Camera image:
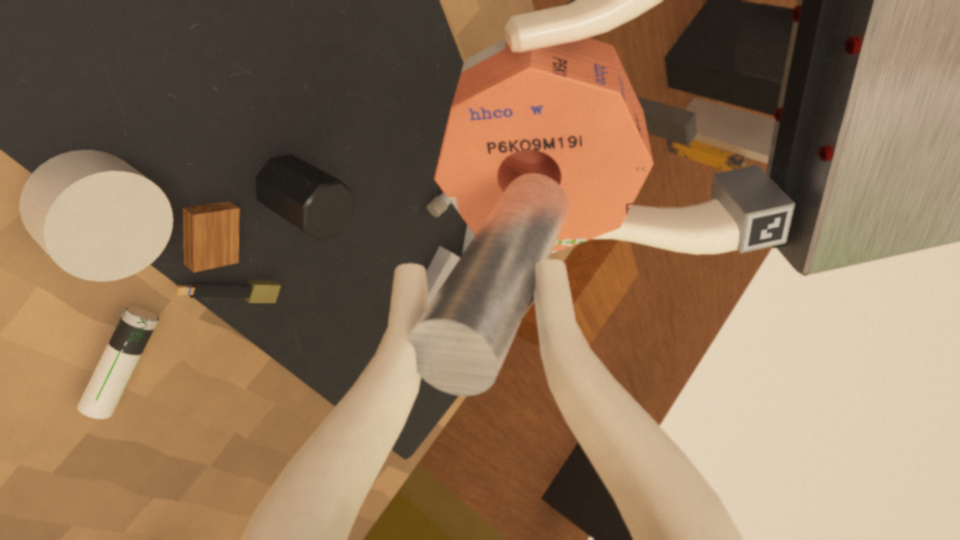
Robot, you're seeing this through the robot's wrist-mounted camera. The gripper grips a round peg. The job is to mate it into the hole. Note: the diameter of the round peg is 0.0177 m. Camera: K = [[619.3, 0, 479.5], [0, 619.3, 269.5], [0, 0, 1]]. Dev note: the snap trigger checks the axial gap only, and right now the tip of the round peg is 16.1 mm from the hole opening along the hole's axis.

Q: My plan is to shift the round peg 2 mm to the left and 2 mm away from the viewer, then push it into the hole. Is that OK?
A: Not yet. Swing the round peg's rear end 12.3° to the right and 8.9° away from the viewer, pivoting on its tip. Then make that move, and push it straight in.
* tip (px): (535, 204)
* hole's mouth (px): (529, 177)
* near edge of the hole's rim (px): (530, 149)
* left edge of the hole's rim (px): (497, 175)
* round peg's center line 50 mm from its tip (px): (476, 313)
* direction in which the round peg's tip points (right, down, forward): [0.31, -0.52, 0.80]
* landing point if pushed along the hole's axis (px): (537, 171)
